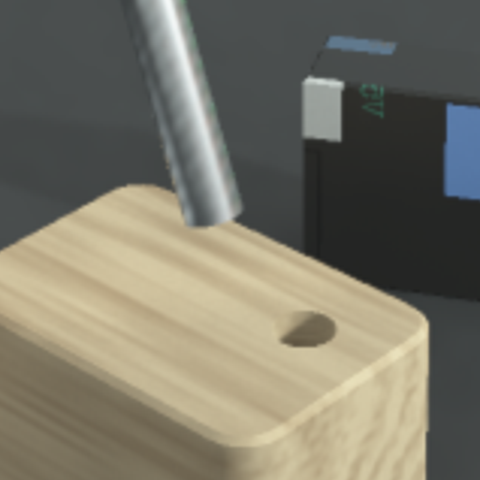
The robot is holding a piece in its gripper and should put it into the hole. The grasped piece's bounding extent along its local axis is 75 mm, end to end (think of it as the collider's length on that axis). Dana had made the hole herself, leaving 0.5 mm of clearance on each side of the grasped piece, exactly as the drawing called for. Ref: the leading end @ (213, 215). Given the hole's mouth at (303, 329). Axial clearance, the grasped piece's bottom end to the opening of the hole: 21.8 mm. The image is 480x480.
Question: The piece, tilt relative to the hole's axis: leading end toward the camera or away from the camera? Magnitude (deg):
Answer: toward, 11°

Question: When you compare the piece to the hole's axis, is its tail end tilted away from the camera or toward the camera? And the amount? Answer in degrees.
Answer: away, 11°

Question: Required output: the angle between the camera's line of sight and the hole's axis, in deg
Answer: 56°

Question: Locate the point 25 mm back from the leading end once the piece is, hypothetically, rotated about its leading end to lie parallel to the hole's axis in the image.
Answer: (210, 21)

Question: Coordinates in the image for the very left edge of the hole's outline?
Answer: (270, 329)

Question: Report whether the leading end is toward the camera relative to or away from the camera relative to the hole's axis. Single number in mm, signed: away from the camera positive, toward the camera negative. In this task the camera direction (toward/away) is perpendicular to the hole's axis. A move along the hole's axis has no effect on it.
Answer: -9

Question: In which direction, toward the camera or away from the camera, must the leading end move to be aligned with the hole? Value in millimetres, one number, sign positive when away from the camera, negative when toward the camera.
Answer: 9

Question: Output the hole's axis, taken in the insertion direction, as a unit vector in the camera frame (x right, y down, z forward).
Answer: [0.00, 0.90, 0.43]

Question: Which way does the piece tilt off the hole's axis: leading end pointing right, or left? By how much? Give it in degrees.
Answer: right, 14°

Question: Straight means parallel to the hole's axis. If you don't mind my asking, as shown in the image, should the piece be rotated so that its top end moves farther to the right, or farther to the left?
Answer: Its top end should move 14° farther to the right.

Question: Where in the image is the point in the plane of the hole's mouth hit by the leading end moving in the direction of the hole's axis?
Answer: (216, 372)

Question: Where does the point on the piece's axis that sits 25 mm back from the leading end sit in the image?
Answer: (156, 13)

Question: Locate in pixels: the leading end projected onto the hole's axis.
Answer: (304, 174)

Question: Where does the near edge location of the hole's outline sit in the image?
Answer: (304, 347)

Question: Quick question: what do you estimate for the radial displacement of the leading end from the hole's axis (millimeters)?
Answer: 14 mm
